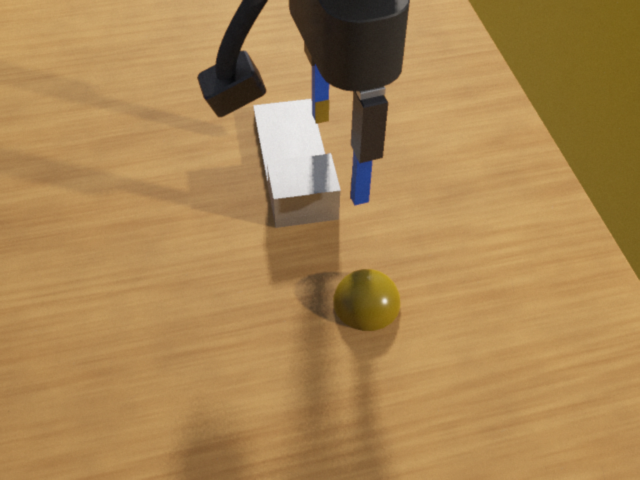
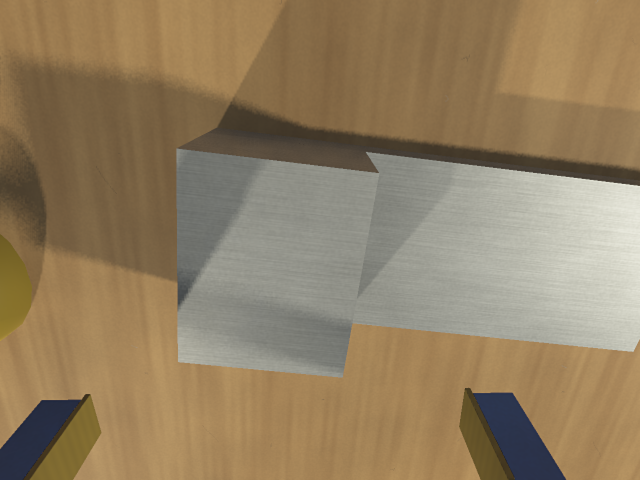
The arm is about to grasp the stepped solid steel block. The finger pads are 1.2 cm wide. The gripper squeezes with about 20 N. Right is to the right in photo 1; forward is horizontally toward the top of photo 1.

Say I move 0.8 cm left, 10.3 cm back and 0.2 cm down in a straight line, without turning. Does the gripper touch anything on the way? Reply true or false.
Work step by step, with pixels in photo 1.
Path of the gripper's tip: (338, 158) to (330, 263)
Height above the table: 4.4 cm to 4.2 cm
Nothing is in the way.
Answer: false
